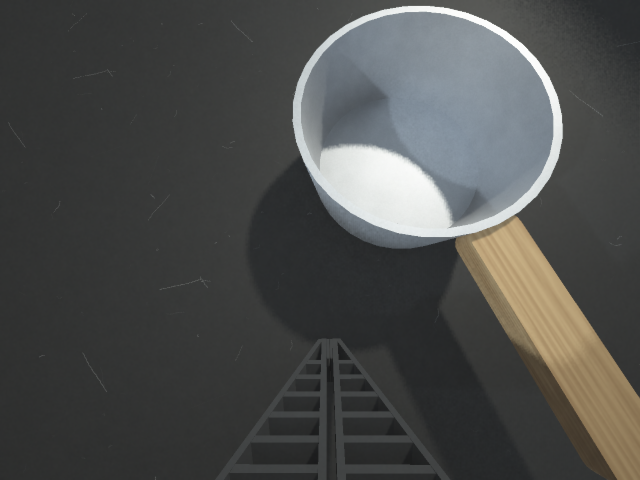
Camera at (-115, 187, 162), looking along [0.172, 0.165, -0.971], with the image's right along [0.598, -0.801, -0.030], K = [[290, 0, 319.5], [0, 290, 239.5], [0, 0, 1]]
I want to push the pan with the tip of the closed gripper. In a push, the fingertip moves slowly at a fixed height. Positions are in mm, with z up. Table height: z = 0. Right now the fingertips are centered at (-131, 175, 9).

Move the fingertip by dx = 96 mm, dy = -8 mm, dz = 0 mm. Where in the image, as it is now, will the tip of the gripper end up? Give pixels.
(443, 211)

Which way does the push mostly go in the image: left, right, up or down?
up

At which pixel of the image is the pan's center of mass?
(412, 160)

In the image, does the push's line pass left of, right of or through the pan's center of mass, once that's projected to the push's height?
Right of it

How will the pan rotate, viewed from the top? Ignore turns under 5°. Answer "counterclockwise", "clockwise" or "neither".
counterclockwise

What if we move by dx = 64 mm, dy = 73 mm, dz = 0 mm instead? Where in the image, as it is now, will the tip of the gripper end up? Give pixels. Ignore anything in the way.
(293, 174)

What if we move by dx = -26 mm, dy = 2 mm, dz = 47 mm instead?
(278, 432)

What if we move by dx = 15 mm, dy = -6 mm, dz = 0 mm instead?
(357, 332)
